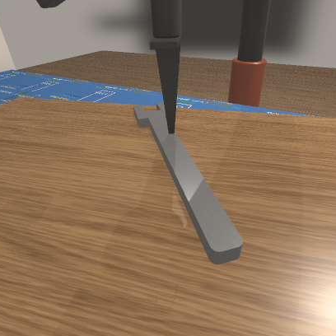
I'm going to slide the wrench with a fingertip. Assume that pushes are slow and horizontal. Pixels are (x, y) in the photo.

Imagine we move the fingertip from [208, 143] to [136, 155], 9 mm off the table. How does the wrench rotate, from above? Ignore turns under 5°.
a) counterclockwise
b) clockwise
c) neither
b
